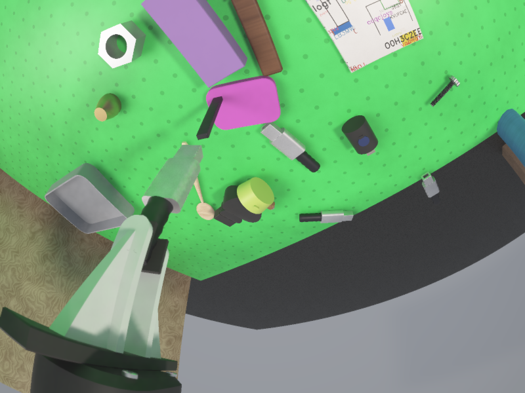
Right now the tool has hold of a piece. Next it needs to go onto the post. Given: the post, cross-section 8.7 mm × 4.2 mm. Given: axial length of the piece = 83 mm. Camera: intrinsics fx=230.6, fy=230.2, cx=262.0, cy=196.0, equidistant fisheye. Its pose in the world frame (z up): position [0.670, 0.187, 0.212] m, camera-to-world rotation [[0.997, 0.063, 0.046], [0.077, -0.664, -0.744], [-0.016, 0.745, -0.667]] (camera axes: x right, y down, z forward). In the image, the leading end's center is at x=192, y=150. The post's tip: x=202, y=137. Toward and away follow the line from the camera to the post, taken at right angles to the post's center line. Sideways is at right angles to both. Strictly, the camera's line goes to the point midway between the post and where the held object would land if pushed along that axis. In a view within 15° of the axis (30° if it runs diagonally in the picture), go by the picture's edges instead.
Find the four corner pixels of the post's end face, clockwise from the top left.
x=196, y=136, x=206, y=134, x=208, y=138, x=197, y=140
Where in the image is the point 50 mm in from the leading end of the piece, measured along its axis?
x=160, y=204
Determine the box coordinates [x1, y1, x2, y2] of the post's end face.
[196, 134, 208, 140]
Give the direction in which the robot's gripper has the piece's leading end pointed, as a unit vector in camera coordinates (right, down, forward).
[0.12, -0.69, 0.71]
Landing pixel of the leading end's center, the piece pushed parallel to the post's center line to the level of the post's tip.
x=197, y=138
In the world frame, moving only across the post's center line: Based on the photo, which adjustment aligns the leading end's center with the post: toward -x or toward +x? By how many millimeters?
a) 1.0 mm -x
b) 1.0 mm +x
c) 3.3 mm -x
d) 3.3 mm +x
d
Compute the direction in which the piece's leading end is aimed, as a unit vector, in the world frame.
[0.11, -0.06, -0.99]
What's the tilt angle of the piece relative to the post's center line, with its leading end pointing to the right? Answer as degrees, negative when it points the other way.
7
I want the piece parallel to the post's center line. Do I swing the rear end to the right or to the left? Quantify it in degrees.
Right, 7°
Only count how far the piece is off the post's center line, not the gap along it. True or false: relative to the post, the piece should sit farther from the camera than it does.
False
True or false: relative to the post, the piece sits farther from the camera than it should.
True
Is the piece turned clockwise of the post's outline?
Yes.
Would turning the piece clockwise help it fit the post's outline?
No.
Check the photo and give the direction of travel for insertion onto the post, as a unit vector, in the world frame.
[0.00, 0.00, -1.00]
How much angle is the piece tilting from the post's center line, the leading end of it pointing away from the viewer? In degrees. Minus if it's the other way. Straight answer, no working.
1
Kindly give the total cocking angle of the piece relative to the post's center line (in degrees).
7°
